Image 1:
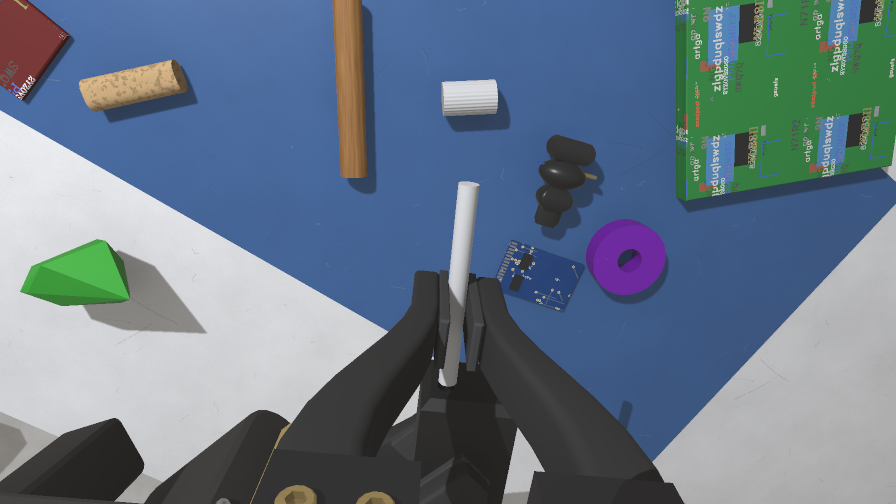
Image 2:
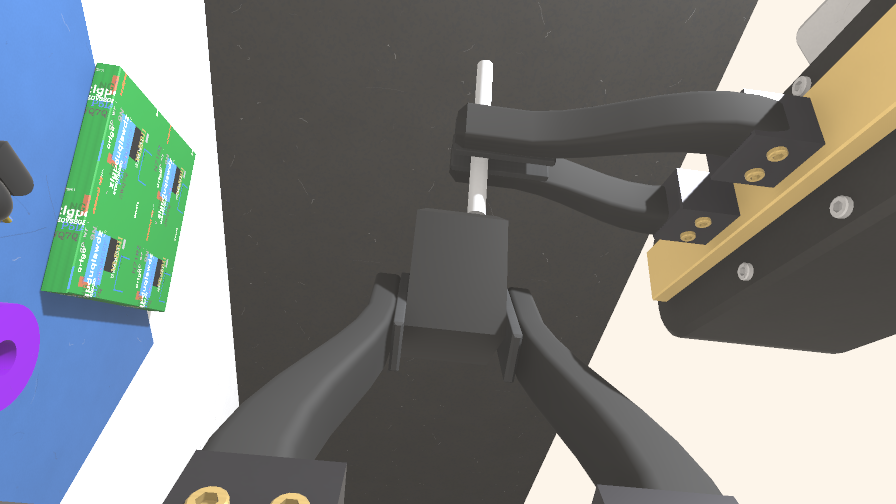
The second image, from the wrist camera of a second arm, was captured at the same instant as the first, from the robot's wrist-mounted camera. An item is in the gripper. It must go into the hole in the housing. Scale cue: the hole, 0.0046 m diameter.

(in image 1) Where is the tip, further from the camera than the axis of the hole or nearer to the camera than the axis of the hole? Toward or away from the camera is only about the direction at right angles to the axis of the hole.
nearer

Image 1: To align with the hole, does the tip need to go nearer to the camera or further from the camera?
further

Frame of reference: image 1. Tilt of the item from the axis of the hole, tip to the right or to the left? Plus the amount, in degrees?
right, 2°

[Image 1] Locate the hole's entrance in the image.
[446, 385]

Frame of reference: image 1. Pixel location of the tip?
[447, 381]

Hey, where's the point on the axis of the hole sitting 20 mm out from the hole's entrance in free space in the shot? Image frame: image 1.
[457, 311]

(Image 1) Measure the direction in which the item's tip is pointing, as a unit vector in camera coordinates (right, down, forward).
[-0.09, 0.93, 0.35]

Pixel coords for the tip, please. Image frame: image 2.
[476, 215]

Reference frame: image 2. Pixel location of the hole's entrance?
[471, 221]

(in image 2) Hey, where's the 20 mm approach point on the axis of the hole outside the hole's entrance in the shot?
[475, 154]

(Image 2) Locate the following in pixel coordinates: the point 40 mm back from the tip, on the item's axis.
[483, 87]

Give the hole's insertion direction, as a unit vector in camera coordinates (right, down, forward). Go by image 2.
[-0.07, 0.89, -0.46]

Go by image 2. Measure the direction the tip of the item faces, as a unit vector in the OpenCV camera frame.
[-0.08, 0.90, -0.43]

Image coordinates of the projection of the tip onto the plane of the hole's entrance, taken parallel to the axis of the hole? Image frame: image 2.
[475, 222]

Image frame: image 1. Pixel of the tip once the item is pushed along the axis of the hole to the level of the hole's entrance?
[446, 387]

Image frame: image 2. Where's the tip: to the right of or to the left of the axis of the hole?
right

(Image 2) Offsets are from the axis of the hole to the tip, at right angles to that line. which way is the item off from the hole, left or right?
right
